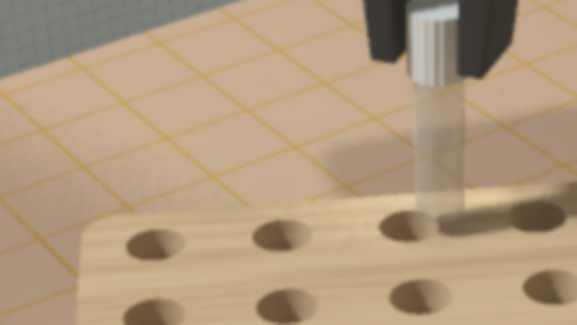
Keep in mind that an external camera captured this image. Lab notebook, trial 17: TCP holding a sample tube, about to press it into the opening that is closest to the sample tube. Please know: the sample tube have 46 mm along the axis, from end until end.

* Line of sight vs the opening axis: 58°
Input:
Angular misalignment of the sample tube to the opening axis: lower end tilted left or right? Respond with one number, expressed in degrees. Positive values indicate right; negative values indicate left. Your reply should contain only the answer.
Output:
-1
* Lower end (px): (439, 212)
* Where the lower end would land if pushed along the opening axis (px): (439, 226)
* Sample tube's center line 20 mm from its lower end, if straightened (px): (438, 126)
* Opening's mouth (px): (408, 226)
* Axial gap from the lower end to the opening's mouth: 4 mm
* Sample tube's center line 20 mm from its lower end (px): (439, 126)
